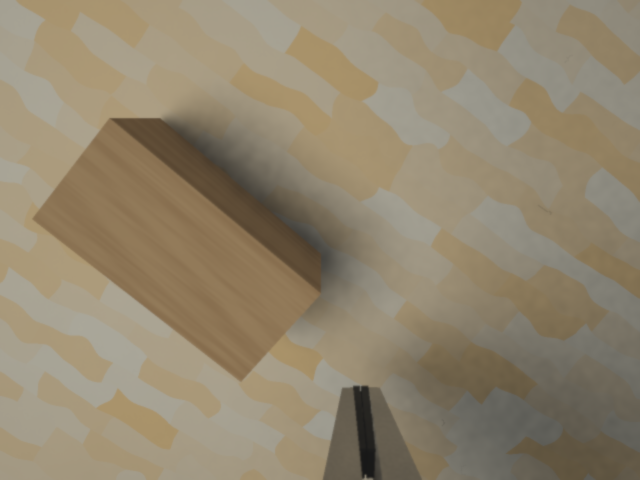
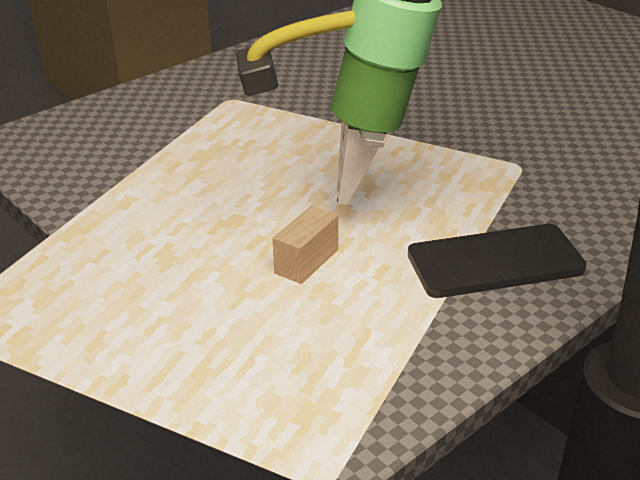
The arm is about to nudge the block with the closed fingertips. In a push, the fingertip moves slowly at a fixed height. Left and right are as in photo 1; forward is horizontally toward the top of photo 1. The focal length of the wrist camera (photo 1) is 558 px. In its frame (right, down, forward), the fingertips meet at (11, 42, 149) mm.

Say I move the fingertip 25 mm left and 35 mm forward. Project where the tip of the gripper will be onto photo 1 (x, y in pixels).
(263, 271)

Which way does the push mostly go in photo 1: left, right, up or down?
up

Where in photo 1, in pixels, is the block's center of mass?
(197, 238)

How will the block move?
It slides, and turns counterclockwise by about 10° (seen from above).

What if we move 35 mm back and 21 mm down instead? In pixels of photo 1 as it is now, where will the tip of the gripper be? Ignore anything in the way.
(354, 467)

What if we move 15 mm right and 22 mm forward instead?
(419, 320)

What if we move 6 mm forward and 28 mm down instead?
(354, 337)

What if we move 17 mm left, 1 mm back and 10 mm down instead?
(297, 382)

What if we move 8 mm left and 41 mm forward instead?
(332, 250)

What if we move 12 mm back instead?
(359, 438)

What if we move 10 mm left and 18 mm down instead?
(324, 369)
